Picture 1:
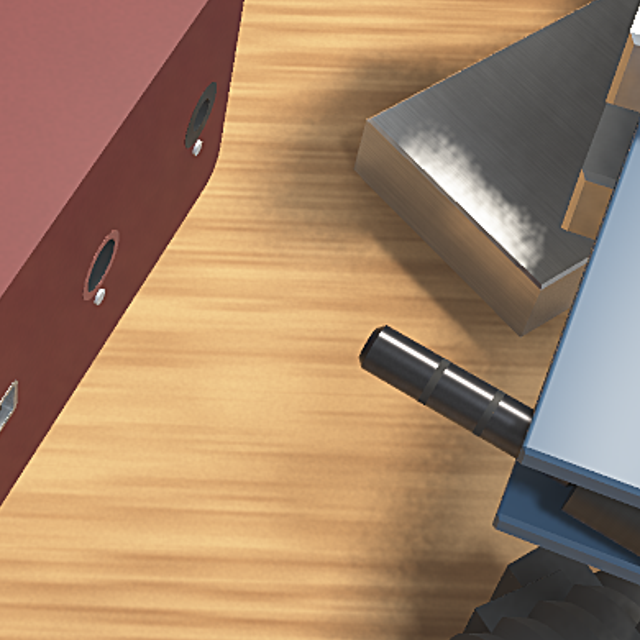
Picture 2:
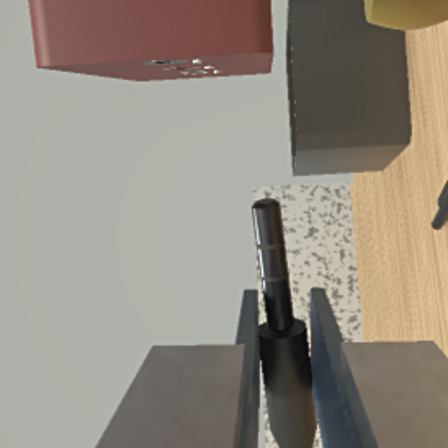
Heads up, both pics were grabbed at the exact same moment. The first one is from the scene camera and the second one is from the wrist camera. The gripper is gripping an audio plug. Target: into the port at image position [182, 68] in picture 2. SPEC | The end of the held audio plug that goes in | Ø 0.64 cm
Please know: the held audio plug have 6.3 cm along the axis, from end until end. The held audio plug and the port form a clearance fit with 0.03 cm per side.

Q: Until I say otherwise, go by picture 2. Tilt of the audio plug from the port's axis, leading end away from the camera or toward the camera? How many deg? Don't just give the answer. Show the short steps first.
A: If it were straight, the audio plug would be seen about 98° from end-on
It's seen about 104° from end-on
Its back end leans 104 - 98 = 6° away from the camera, so its leading end points toward the camera
Answer: 6° toward
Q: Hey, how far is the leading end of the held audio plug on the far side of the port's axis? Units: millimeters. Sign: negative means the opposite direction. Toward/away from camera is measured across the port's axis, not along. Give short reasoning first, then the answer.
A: Picture 2: leading end at (265, 200), port at (182, 68)
Picture 1: leading end at (367, 342), port at (100, 265)
Let g be the gap along the axis, d the offset away from picture 2's camera, and s the offset to the right in picture 2
s ≈ 16.3 mm
In picture 2 it looks 28.6 mm out along the axis: 1.0 g + 0.05 d = 28.6
In picture 1 it looks -4.9 mm across the axis (down is positive): 0.79 d + 0.62 s = -4.9
Solving: g = 29.5 mm, d = -19.0 mm
Answer: -19.0
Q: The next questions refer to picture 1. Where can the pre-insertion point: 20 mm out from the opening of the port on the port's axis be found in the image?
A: (255, 334)
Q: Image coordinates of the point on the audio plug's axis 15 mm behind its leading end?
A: (474, 404)
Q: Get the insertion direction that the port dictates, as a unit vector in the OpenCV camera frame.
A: [-0.87, -0.40, 0.30]
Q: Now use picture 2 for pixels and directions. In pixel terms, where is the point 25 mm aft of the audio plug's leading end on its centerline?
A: (278, 307)
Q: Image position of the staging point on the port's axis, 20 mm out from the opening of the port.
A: (189, 154)
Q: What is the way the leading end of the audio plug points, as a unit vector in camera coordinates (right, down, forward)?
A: [-0.12, -0.95, -0.29]
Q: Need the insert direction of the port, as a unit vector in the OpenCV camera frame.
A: [-0.06, -0.98, -0.20]
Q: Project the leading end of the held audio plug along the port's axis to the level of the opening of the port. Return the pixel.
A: (256, 59)
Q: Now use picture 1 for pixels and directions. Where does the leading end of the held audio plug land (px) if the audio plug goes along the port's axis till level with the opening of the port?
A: (157, 249)
